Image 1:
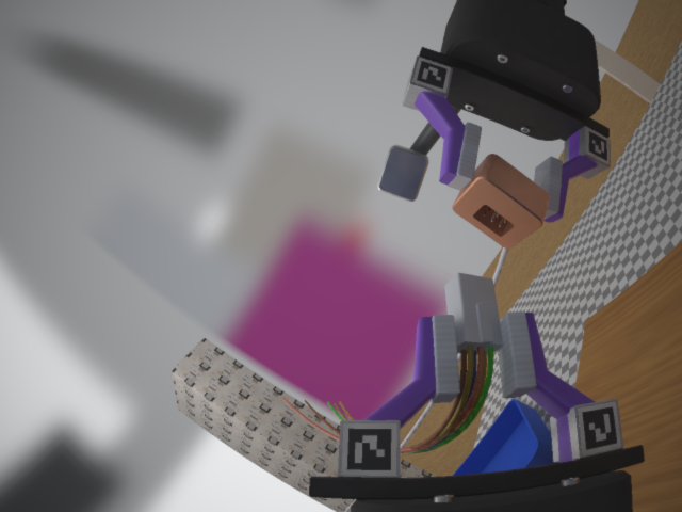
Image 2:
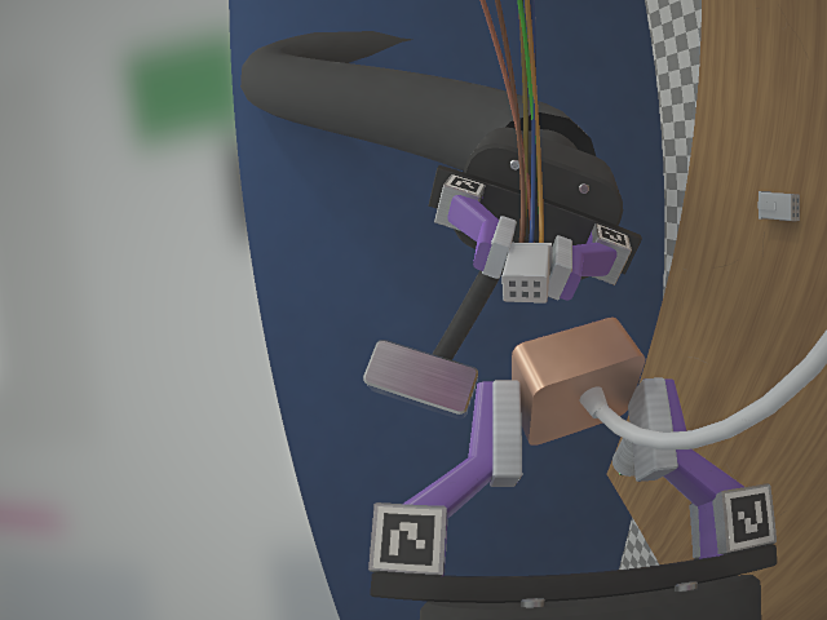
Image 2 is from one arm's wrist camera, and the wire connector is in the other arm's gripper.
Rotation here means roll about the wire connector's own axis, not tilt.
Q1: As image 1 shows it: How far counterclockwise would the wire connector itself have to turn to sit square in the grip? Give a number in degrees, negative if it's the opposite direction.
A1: +20.4

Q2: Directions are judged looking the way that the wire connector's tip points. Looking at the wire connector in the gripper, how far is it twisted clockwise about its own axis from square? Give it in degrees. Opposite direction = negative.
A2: +20.4
